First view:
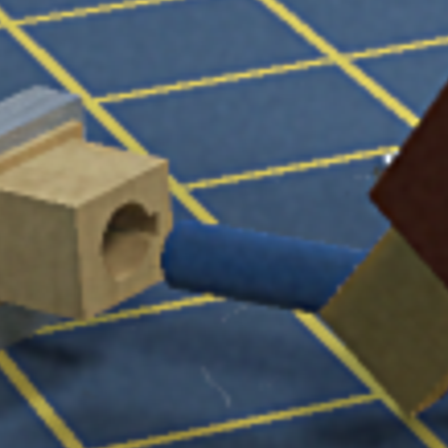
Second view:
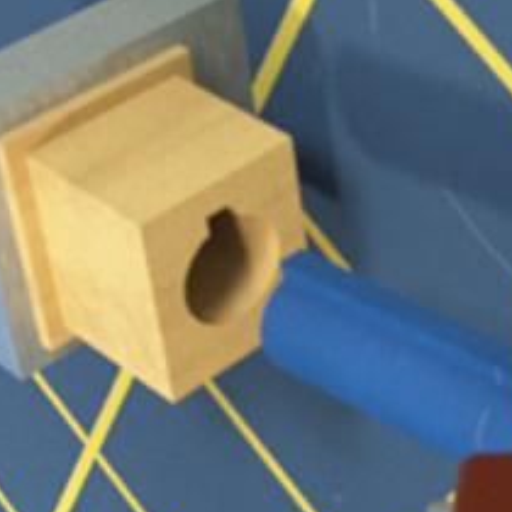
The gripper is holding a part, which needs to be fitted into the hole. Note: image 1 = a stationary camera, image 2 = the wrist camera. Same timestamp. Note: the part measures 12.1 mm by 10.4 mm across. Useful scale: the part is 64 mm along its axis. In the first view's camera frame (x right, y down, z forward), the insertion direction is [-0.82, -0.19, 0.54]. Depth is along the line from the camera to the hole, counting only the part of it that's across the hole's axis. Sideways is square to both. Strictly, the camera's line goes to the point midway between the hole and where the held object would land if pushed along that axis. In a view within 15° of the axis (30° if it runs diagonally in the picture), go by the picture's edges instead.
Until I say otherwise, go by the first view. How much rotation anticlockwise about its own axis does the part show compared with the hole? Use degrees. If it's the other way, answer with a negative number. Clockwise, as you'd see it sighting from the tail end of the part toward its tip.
0
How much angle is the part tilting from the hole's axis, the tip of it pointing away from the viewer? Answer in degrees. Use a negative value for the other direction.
-5
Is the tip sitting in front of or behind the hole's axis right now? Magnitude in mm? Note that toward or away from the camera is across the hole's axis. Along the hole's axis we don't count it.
0.2 mm in front
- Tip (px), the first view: (177, 253)
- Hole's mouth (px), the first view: (126, 240)
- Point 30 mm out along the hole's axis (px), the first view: (290, 279)
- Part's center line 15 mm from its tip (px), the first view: (266, 269)
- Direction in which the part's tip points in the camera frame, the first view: [-0.88, -0.15, 0.46]
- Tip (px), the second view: (299, 312)
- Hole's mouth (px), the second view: (232, 270)
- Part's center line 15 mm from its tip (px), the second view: (407, 367)
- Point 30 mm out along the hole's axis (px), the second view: (449, 405)
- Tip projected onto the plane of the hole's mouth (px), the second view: (233, 271)
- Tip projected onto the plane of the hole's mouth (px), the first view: (125, 241)
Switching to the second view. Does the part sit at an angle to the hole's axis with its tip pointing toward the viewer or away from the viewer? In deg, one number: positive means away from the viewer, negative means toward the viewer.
+5
